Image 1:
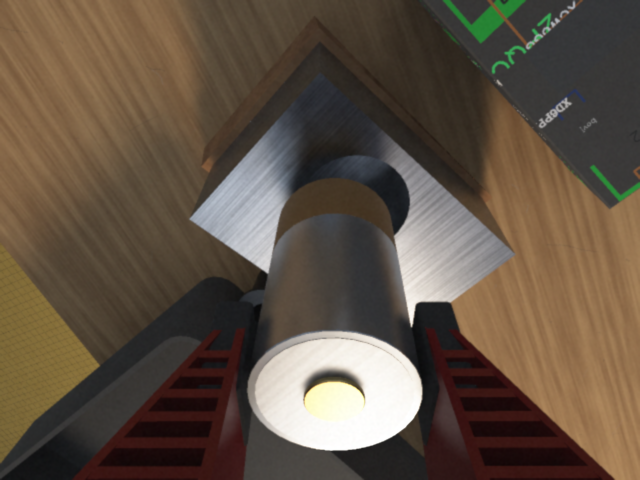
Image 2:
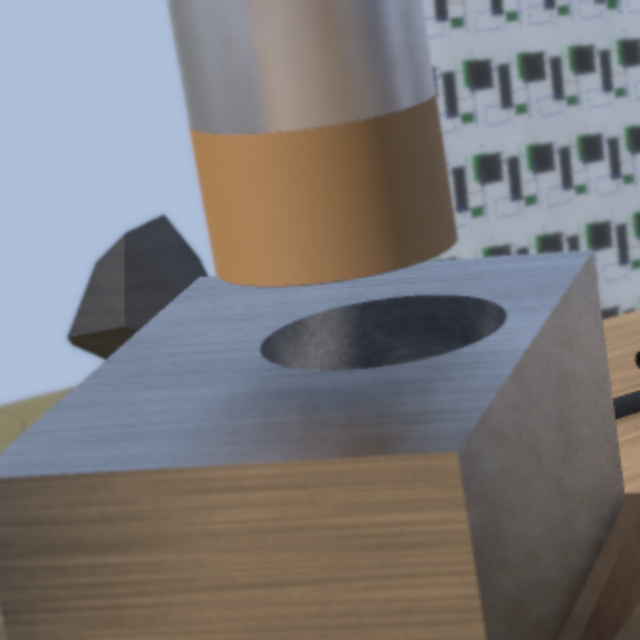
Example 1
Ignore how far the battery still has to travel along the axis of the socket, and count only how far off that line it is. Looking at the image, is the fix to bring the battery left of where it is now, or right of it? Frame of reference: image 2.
The fix is to bring it right.

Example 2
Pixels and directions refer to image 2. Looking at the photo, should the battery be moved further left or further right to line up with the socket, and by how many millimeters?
Further right, 4.5 mm

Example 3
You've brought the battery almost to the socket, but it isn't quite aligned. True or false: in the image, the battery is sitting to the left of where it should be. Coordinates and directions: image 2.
True

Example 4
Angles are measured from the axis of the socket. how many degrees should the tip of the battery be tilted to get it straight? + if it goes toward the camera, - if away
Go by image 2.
-2°

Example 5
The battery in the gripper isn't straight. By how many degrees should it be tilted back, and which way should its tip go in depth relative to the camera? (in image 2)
2°, tip away from the camera

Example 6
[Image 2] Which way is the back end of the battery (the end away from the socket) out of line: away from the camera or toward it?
Away from the camera

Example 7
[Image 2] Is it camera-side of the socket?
No.

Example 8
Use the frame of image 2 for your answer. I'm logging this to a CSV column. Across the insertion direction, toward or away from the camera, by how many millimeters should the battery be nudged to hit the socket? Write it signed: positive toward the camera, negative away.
5.0
